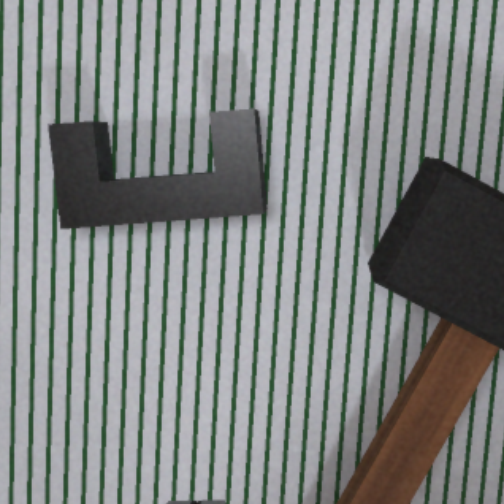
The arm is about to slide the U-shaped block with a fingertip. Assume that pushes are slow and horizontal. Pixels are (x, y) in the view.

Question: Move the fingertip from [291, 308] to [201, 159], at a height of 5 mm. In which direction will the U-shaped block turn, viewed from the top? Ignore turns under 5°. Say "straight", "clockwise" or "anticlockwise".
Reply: anticlockwise

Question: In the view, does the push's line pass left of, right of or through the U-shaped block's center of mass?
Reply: Right of it

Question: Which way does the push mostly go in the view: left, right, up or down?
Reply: up
